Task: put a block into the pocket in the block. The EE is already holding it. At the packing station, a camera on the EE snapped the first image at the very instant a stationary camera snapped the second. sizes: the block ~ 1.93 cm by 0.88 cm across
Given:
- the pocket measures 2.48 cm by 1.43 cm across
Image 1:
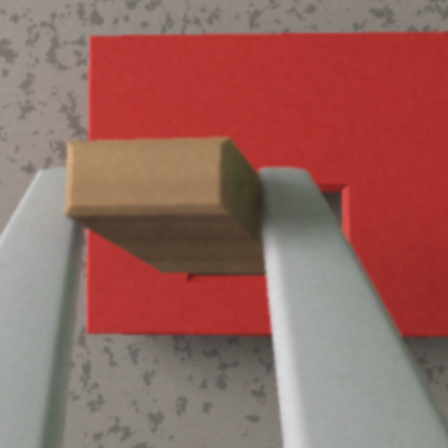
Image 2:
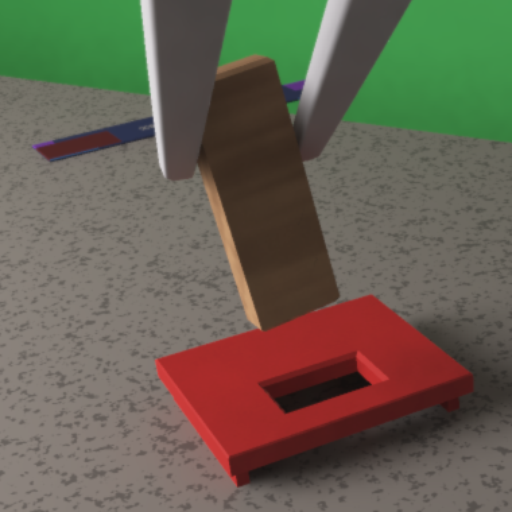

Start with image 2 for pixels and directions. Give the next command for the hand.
Tilt the block's top 9° to the right and 4° toward the viewer, pivoting on its leading end. Shift the block 4.5 mm to the right and 4.4 mm away from the viewer. Then slide it straight in.
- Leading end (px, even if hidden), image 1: (226, 244)
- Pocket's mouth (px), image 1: (268, 233)
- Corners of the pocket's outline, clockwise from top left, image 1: (194, 190), (342, 190), (343, 276), (193, 275)
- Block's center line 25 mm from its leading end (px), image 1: (194, 217)
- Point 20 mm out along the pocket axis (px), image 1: (265, 229)
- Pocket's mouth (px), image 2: (322, 380)
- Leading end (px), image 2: (294, 312)
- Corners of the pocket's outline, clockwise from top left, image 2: (262, 383), (355, 353), (383, 378), (287, 410)
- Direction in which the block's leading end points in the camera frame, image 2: [0.24, 0.86, 0.44]
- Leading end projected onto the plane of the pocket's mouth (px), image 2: (304, 392)
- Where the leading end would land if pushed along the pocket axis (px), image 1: (233, 247)
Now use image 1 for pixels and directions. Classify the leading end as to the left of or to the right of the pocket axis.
Left
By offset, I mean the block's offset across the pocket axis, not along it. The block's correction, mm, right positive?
5.8 mm
